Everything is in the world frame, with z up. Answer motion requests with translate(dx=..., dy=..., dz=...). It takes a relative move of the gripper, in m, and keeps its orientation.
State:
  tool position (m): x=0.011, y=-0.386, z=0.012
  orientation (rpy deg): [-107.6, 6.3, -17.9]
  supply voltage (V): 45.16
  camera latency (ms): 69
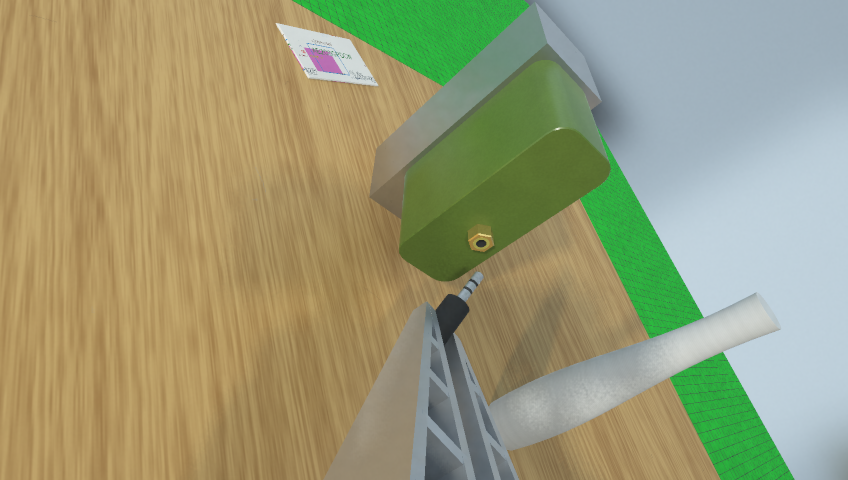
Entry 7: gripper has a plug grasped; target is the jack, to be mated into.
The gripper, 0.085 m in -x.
translate(dx=-0.085, dy=0.000, dz=0.000)
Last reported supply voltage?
45.16 V
